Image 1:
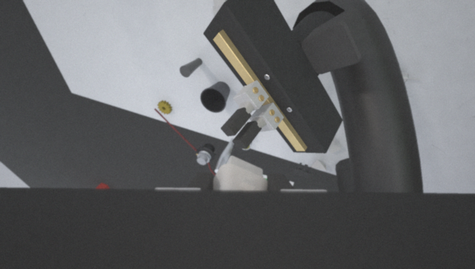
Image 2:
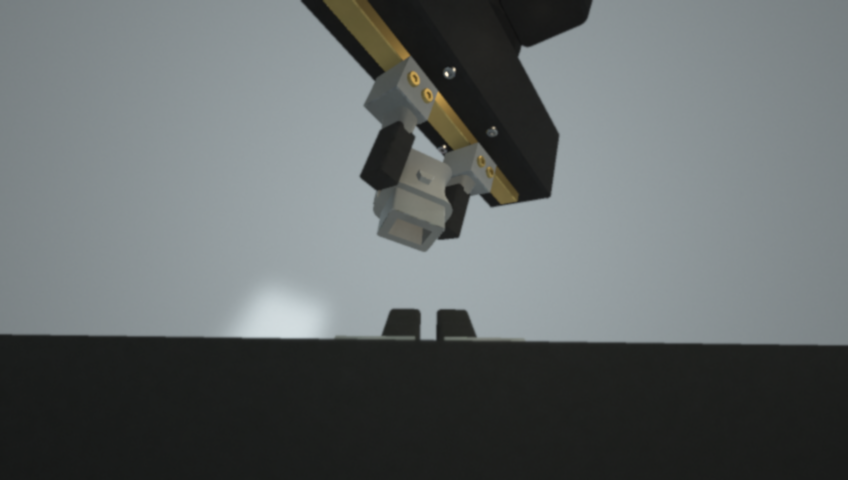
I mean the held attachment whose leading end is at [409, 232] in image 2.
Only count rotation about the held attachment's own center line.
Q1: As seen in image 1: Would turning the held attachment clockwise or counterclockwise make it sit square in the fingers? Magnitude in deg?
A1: counterclockwise, 25°
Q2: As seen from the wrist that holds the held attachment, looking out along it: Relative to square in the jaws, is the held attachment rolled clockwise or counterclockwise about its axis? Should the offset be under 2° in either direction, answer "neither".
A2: clockwise
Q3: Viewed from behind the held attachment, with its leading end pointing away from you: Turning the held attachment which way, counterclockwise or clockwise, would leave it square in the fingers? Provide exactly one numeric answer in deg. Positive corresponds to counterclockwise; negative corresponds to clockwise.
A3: 25
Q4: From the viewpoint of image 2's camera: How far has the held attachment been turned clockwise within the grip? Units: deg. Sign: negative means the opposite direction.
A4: -25
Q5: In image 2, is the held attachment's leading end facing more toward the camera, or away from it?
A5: toward
